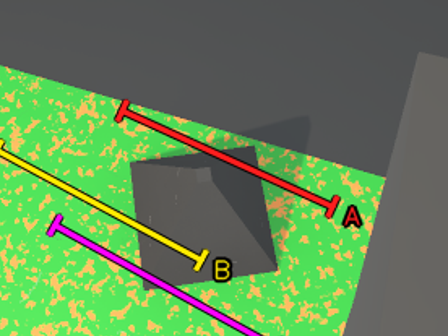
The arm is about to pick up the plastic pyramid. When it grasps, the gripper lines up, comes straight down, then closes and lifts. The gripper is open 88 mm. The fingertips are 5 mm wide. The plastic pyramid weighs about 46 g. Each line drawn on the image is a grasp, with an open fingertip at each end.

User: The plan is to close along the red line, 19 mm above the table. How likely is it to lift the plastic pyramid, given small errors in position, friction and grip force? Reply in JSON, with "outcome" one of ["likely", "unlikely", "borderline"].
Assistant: {"outcome": "unlikely"}
